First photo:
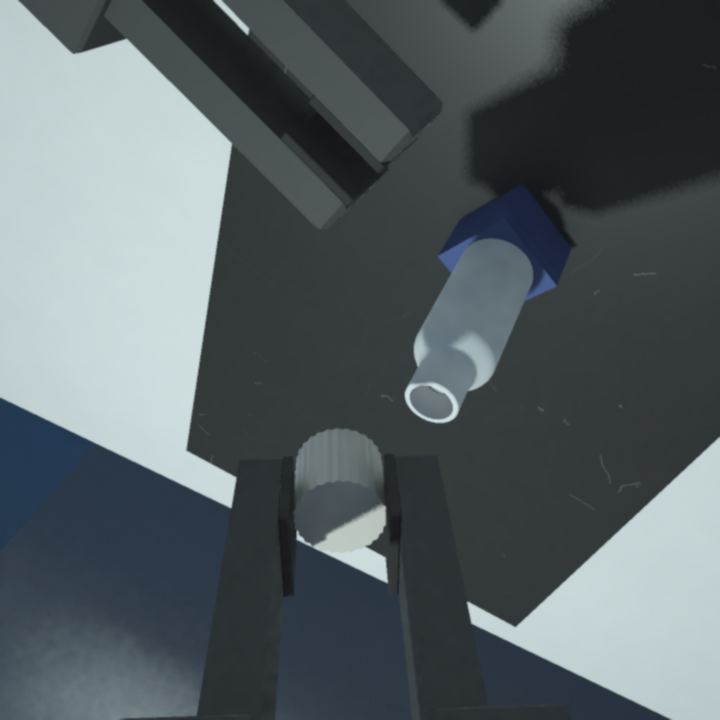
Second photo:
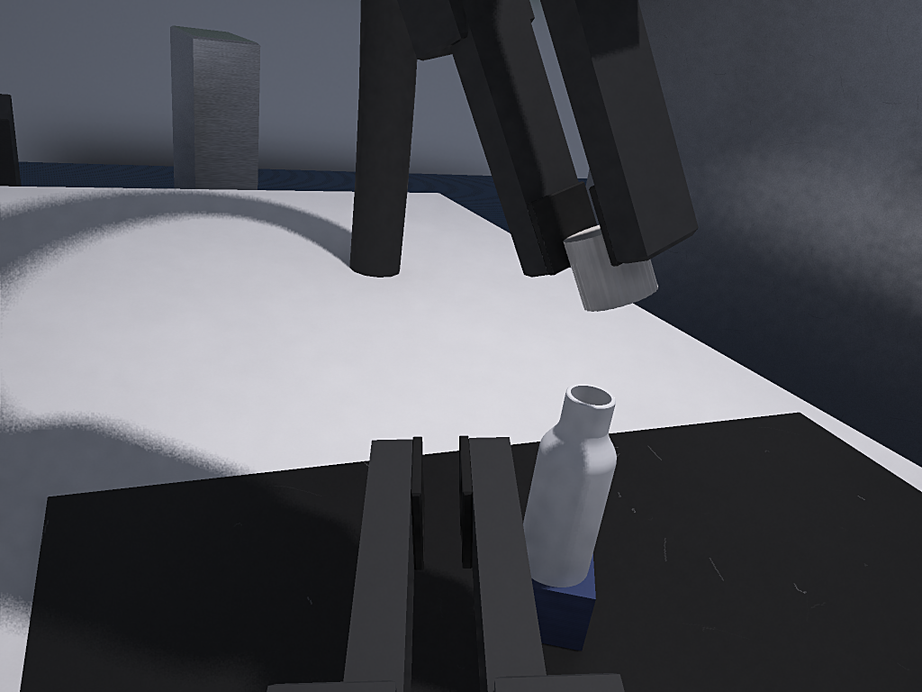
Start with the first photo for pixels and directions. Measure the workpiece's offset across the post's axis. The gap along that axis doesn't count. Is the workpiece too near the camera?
Yes

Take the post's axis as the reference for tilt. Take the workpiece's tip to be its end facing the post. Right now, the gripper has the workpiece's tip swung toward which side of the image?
Left

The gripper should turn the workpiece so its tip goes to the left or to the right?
So the tip goes to the right.

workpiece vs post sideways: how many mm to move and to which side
14.0 mm, right

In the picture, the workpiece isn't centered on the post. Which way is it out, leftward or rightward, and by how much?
Leftward, 14.0 mm

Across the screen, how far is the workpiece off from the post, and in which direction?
14.0 mm to the left

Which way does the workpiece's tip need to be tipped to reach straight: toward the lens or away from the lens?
Toward the lens, by 22°.

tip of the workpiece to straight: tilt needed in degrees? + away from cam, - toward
-22°
